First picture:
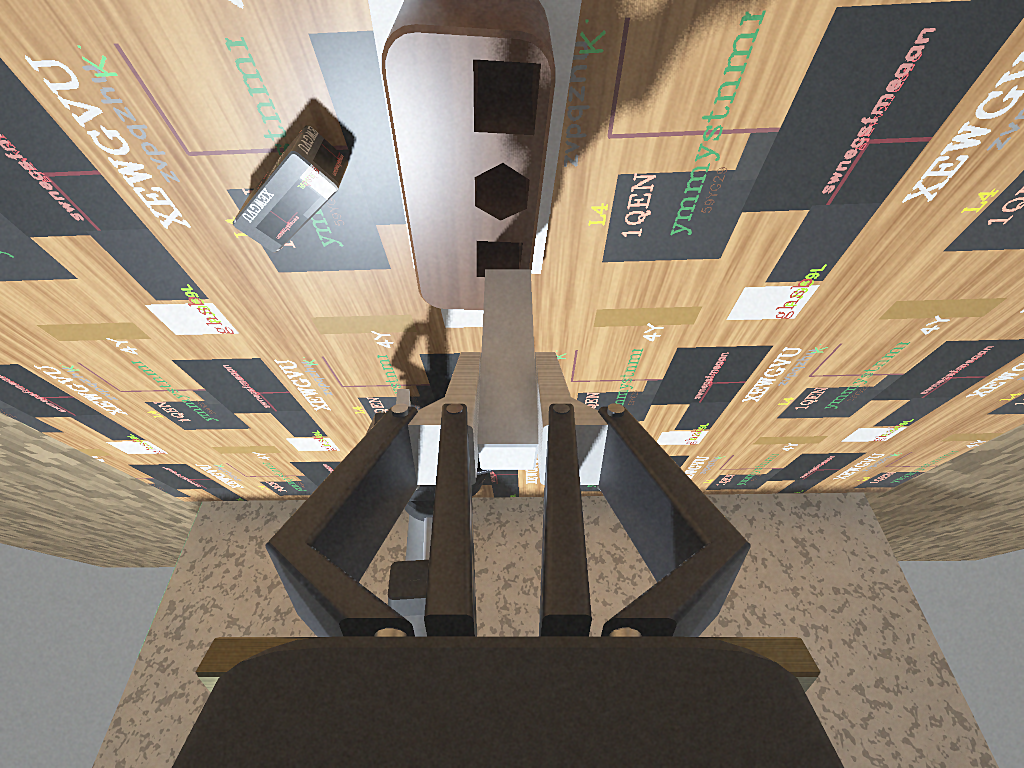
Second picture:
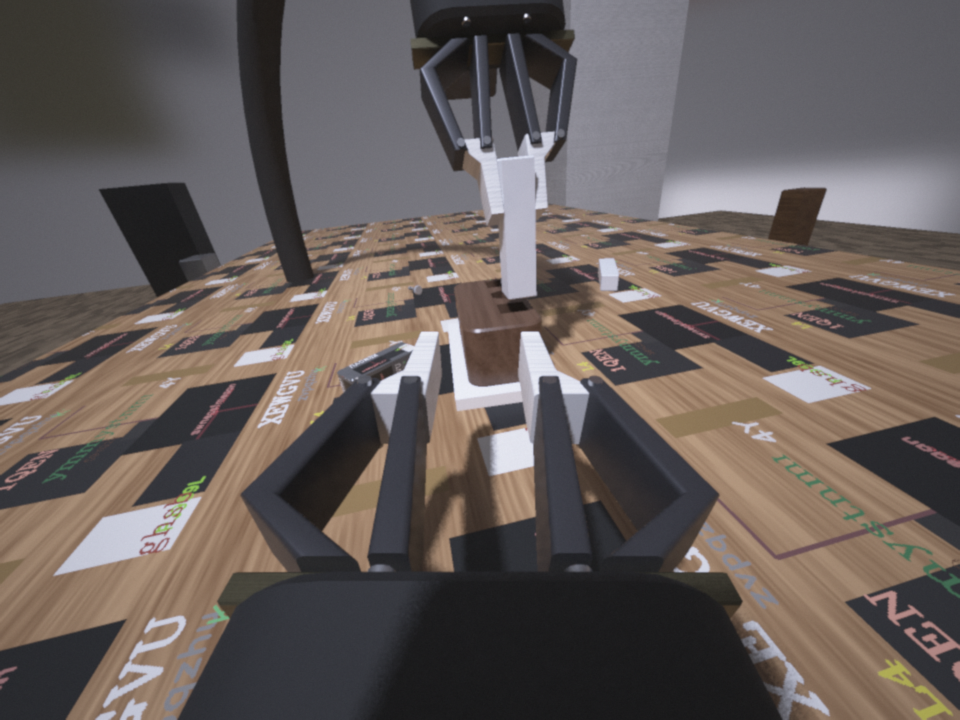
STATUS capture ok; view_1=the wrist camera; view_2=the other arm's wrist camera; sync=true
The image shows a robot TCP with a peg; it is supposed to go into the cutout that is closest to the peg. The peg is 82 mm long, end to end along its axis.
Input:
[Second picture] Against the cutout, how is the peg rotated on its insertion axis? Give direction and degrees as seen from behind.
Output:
Anticlockwise 3.0°

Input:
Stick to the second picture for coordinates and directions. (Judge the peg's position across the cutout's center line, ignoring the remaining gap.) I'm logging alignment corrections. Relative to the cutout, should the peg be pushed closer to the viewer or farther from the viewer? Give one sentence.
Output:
It should be pushed farther from the viewer.

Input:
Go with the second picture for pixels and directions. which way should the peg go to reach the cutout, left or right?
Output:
left

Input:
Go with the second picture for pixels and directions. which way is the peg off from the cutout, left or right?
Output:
right
